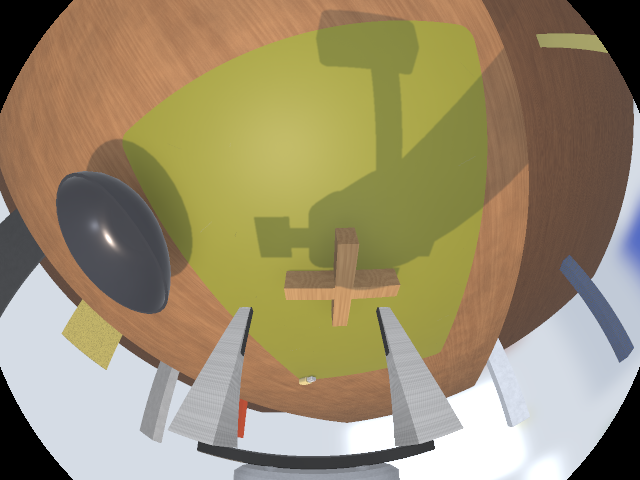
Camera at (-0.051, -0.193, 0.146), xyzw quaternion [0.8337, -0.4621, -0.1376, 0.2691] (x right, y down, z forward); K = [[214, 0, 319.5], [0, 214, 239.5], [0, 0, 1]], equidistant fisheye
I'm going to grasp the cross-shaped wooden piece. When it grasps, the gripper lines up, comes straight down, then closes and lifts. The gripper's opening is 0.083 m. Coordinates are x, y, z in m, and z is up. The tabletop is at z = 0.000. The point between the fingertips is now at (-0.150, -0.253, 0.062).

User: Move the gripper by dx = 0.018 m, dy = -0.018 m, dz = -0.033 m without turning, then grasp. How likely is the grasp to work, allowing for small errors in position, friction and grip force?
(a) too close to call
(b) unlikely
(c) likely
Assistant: b
